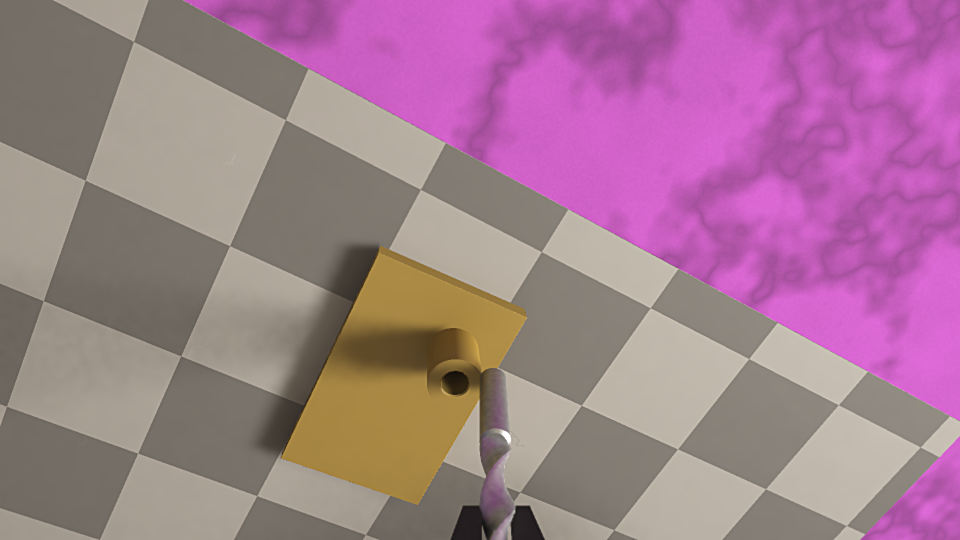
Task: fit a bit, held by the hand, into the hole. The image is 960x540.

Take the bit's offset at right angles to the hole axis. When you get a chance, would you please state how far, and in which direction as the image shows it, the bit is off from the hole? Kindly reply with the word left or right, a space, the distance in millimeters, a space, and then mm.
right 10.9 mm

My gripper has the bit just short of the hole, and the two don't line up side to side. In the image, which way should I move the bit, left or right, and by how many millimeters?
Left, 10.9 mm

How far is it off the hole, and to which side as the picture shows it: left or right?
10.9 mm to the right

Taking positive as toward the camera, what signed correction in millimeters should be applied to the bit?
-0.7 mm

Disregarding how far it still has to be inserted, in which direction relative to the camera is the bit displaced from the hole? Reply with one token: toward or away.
toward

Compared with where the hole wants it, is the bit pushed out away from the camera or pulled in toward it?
Pulled in

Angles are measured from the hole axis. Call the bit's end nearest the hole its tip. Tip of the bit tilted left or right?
Right

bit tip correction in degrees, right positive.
-4
